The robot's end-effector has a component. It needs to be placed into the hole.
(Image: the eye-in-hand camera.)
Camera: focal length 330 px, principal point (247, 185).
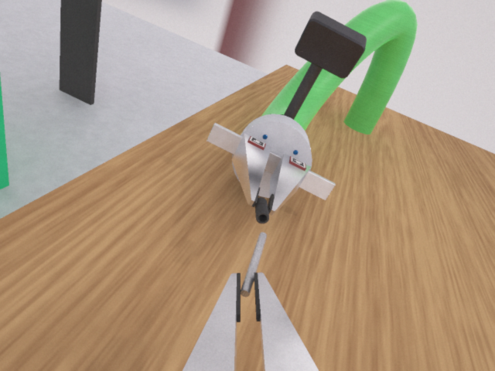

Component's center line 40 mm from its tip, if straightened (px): (267, 280)
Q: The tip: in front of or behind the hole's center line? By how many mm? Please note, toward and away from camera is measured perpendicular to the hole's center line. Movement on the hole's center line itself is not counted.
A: In front, 1 mm
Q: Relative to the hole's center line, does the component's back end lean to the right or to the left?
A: Left
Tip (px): (263, 235)
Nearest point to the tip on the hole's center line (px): (264, 236)
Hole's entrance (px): (262, 218)
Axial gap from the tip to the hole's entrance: 21 mm
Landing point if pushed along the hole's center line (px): (261, 217)
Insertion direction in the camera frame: [-0.02, -0.43, 0.90]
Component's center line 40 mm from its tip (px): (249, 279)
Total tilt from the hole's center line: 13.7°
